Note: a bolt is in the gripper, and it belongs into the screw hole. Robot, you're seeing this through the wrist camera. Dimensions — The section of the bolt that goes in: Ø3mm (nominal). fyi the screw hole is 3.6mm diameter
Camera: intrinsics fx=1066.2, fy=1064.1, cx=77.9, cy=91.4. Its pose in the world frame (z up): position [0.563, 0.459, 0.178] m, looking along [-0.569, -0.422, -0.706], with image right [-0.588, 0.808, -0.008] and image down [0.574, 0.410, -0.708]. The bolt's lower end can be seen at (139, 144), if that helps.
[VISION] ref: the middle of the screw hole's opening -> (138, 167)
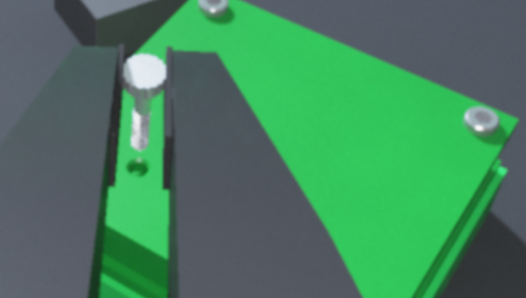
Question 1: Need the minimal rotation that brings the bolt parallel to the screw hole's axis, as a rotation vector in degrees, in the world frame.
[4, -6, 0]
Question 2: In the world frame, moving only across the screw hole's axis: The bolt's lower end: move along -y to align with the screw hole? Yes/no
Yes
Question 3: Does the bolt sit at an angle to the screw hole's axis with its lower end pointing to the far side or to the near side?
Far side
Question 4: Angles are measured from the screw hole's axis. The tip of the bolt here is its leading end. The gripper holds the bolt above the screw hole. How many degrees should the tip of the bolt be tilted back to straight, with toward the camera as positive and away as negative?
+6.9°
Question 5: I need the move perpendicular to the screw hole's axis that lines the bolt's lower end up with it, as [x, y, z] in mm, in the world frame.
[-3.1, -1.9, 0.0]
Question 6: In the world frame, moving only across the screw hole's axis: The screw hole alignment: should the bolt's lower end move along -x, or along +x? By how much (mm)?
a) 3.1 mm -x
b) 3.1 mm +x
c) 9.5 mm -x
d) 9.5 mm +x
a
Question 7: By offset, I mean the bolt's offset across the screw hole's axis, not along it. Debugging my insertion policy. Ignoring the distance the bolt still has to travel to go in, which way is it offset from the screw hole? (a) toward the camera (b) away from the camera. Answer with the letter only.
a
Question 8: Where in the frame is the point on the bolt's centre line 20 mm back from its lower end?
(144, 72)
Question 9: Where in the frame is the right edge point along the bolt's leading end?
(148, 144)
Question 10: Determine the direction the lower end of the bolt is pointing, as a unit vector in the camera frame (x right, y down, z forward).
[0.01, 0.62, 0.79]
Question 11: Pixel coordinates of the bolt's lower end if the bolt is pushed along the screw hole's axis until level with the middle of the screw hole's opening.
(138, 182)
